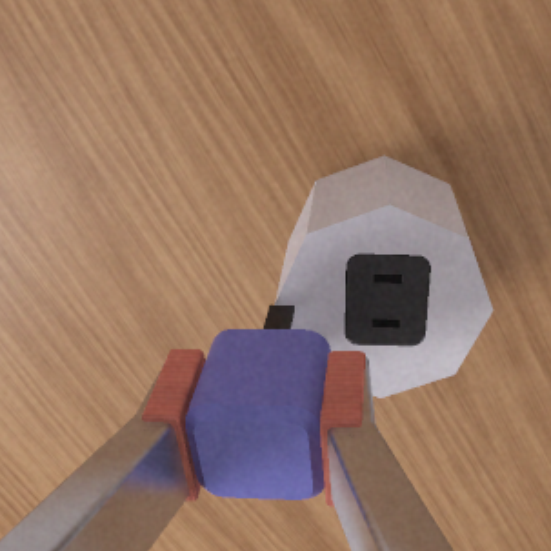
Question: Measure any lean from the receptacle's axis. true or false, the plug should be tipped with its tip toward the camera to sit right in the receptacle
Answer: false
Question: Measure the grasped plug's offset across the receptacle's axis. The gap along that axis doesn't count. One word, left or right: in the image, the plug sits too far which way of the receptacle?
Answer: left
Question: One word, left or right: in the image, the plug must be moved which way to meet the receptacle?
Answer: right
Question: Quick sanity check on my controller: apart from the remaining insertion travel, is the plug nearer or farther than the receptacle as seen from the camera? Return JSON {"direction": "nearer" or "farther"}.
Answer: {"direction": "farther"}
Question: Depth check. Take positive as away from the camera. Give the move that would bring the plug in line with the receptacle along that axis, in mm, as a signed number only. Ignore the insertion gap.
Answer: -9.2
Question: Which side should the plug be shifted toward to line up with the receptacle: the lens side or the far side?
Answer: the lens side
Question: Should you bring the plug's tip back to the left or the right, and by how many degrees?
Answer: The left, 2°
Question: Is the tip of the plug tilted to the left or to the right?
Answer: The tip is tilted to the right.
